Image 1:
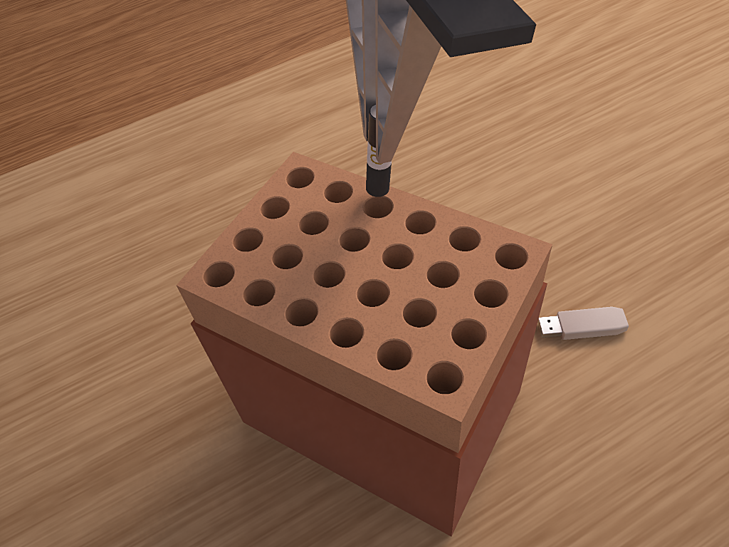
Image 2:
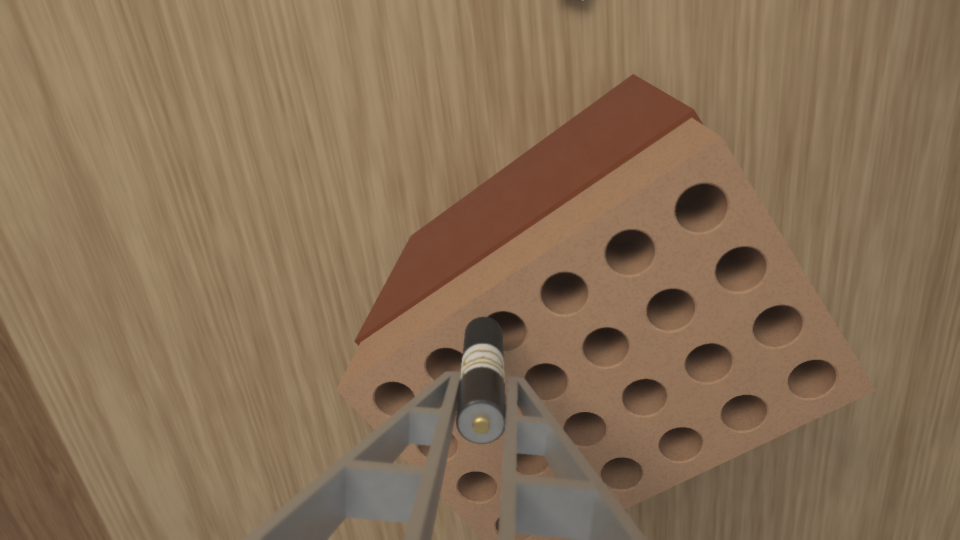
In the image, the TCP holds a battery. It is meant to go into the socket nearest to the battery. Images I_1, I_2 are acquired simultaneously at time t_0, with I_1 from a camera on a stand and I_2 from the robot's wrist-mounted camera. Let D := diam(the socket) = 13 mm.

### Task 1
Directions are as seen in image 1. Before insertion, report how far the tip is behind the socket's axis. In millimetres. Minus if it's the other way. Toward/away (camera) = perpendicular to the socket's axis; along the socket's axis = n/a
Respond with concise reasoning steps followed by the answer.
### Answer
Image 1: tip at [377, 188], socket at [378, 206]
Image 2: tip at [483, 333], socket at [503, 332]
Let g be the gap along the axis, d the offset away from image 1's camera, and s the offset to the right in image 1
s ≈ 0.4 mm
In image 1 it looks 7.9 mm out along the axis: 0.68 g + 0.74 d = 7.9
In image 2 it looks -5.5 mm across the axis (right is positive): -0.96 d + 0.29 s = -5.5
Solving: g = 5.3 mm, d = 5.8 mm
Final answer: 5.8
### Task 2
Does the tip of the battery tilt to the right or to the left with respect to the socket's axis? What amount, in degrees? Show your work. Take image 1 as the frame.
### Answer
Tip at [377, 188]
10 mm back along its center line: [378, 172]
If it were straight, that would be at [376, 172]
The difference has a component of 2.3 px to the right
At about 2.32 px/mm, that's 2.3 / 2.32 = 1.0 mm
Its tail end leans asin(1.0 / 10) = 6° that way, so its tip points to the left
Final answer: left, 6°
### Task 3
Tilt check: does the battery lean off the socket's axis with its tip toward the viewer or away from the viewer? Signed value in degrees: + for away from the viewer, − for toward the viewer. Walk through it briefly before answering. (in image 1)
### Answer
Tip at [377, 188]
10 mm back along its center line: [378, 172]
If it were straight, that would be at [376, 172]
The difference has a component of 0.4 px toward the viewer
At about 1.64 px/mm, that's 0.4 / 1.64 = 0.2 mm
Its tail end leans asin(0.2 / 10) = 1° that way, so its tip points away from the viewer
Final answer: 1
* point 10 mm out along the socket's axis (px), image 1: [376, 190]
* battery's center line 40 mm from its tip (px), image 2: [481, 412]
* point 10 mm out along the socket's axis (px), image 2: [502, 350]
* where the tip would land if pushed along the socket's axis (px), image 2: [484, 324]
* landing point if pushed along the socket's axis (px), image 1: [378, 196]
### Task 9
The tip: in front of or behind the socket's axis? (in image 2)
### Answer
in front
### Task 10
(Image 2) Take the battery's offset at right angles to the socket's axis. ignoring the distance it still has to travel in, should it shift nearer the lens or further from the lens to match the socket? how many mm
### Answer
further from the lens, 1.9 mm
